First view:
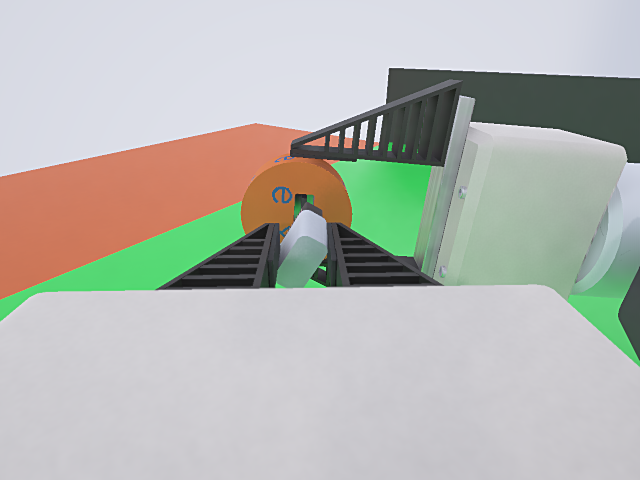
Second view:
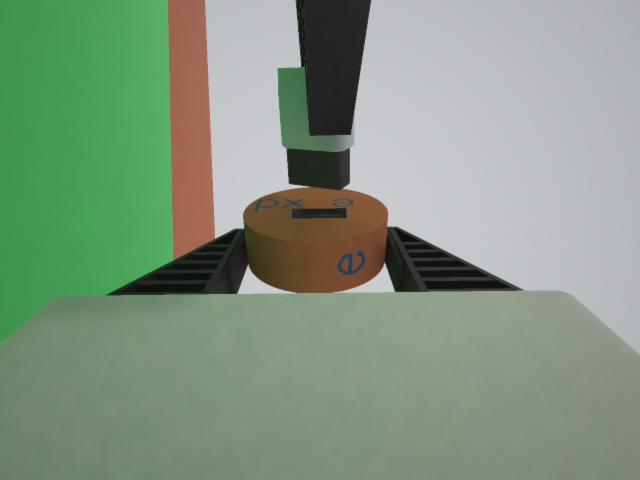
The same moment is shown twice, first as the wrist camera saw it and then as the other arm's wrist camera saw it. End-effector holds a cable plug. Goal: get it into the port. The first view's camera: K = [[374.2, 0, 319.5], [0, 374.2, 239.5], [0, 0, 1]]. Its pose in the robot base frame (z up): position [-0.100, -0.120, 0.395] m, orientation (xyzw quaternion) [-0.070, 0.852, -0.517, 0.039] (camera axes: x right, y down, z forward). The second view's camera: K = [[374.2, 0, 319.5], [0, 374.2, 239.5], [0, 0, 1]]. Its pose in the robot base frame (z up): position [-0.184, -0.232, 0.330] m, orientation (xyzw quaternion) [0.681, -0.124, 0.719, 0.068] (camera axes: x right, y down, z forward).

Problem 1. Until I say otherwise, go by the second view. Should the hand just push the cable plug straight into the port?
No. Twist the cable plug 27° counterclockwise, as seen from its back end. Then slide it straight in.
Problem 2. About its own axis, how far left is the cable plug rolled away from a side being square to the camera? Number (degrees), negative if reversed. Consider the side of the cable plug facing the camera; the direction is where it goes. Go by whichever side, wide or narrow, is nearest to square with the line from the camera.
27
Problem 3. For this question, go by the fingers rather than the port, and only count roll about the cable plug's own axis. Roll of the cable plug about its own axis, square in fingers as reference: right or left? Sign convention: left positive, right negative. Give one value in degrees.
31
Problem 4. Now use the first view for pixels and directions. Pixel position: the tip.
x=303, y=223
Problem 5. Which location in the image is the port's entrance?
x=303, y=215
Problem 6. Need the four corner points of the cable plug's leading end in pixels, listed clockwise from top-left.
x=306, y=200, x=323, y=210, x=300, y=245, x=284, y=236
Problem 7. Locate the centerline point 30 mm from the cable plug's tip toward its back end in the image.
x=300, y=262
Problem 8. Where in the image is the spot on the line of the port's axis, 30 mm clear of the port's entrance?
x=302, y=248
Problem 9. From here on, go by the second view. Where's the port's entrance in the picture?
x=319, y=213
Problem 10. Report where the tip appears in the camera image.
x=318, y=183
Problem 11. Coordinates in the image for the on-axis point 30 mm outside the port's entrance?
x=317, y=109
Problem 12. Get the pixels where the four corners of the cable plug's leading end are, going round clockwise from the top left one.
x=287, y=184, x=299, y=177, x=350, y=183, x=340, y=190
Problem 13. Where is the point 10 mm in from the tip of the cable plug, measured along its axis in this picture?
x=317, y=149
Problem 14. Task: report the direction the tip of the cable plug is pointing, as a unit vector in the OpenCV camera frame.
[0.03, 0.90, 0.43]
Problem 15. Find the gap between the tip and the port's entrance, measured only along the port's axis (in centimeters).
0.9 cm
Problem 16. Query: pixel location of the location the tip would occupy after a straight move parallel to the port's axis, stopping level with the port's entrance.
x=319, y=213
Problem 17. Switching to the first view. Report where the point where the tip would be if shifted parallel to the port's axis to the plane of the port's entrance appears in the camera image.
x=303, y=214
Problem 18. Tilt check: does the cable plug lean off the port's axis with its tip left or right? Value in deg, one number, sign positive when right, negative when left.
1
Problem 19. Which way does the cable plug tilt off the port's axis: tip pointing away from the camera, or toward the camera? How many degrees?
toward, 1°
